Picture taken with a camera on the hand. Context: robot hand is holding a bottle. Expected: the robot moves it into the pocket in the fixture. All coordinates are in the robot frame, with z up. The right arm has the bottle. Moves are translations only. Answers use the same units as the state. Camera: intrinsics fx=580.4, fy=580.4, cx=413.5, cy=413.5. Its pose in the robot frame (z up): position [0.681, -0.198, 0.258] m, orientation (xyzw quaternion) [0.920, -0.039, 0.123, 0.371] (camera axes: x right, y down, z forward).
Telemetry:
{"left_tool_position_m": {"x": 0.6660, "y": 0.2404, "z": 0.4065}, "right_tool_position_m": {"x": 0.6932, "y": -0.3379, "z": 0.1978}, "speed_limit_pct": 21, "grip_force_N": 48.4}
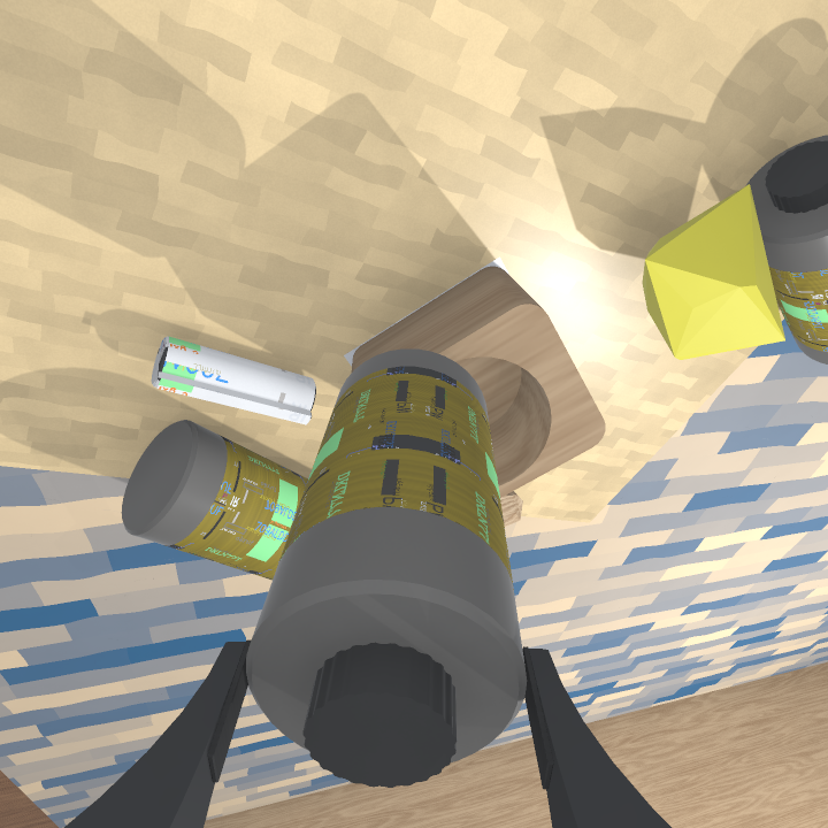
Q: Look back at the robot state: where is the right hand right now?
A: {"x": 0.6932, "y": -0.3379, "z": 0.1978}
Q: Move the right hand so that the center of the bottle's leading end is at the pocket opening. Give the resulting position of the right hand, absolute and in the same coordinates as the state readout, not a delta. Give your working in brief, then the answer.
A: Now at {"x": 0.6932, "y": -0.3379, "z": 0.1978}
Move by {"x": 0.0310, "y": -0.0123, "z": 0.0010}
x: 0.6932 + 0.0310 = 0.7242
y: -0.3379 - 0.0123 = -0.3502
z: 0.1978 + 0.0010 = 0.1988
Final answer: {"x": 0.7242, "y": -0.3502, "z": 0.1988}
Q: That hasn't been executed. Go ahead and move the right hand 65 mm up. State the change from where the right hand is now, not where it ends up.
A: {"x": 0.0000, "y": 0.0000, "z": 0.0650}
